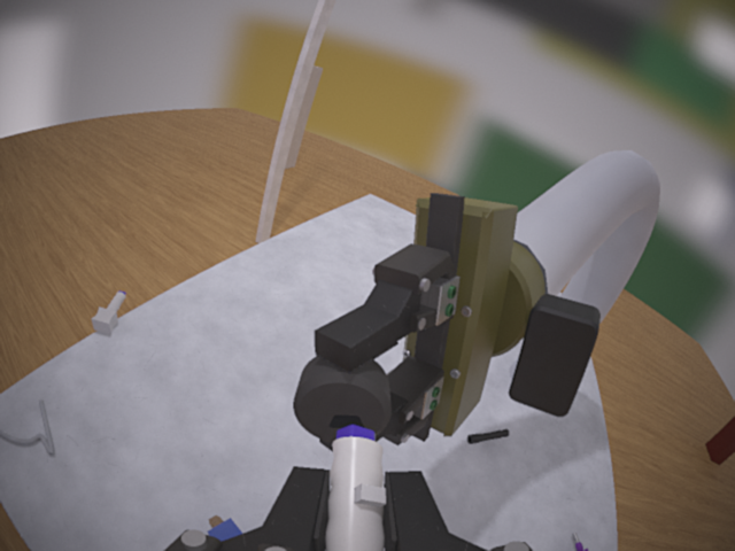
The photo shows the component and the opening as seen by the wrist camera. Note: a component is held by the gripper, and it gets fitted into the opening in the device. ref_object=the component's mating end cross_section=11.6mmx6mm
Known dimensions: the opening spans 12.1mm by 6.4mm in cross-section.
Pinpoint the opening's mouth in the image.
(346, 422)

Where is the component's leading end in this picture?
(358, 432)

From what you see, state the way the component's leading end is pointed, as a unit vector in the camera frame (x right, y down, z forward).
[0.00, -0.54, 0.84]

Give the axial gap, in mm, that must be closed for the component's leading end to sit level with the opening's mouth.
11.4 mm

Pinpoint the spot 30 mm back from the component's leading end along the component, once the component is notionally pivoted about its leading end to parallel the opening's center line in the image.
(356, 519)

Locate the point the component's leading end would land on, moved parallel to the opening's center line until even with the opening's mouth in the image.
(359, 407)

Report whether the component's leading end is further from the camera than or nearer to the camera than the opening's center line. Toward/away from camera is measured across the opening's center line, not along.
nearer

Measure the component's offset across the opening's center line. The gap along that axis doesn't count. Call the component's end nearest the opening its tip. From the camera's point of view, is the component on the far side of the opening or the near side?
The near side

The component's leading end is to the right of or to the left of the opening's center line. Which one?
right

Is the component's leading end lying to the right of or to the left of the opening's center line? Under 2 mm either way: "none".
right

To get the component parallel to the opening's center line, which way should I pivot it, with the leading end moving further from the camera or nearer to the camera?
further

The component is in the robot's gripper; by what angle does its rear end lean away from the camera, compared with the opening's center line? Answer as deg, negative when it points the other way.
13.9

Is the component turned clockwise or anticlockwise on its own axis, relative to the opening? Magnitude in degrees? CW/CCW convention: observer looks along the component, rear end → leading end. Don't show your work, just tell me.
clockwise, 28.1 degrees
